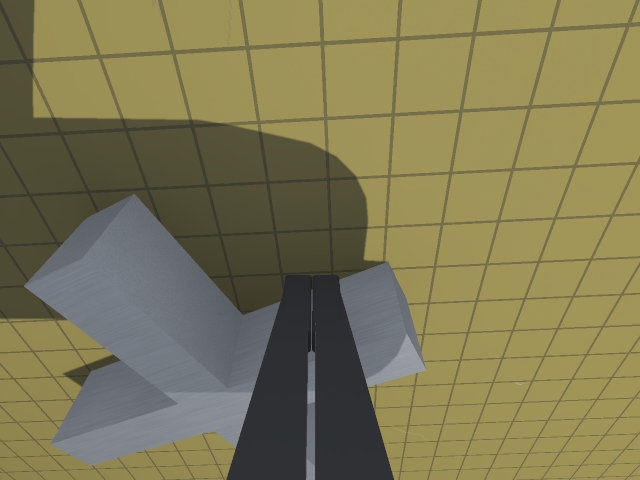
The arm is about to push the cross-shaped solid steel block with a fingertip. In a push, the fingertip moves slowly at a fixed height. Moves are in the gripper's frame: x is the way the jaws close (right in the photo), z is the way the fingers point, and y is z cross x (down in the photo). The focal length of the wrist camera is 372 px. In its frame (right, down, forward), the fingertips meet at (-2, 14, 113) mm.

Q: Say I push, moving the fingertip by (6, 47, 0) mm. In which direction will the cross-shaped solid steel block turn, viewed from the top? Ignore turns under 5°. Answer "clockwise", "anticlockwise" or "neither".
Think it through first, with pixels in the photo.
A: The push goes from (312, 284) to (327, 377).
In the photo, it goes mostly down.
The center of mass is at (228, 370).
The push's line passes right of the center of mass.
Pushing down, right of the center of mass, turns it clockwise.
Answer: clockwise

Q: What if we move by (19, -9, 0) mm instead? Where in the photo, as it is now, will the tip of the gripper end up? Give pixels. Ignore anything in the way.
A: (376, 261)

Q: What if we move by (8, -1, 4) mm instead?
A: (336, 274)
